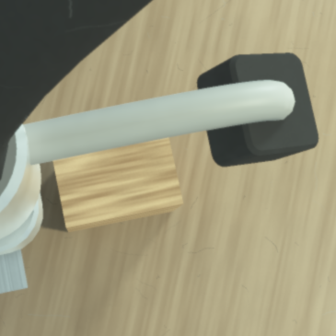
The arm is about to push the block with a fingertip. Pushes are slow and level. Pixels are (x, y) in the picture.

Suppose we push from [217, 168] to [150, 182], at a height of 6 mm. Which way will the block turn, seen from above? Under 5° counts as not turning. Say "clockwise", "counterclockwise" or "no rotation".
no rotation
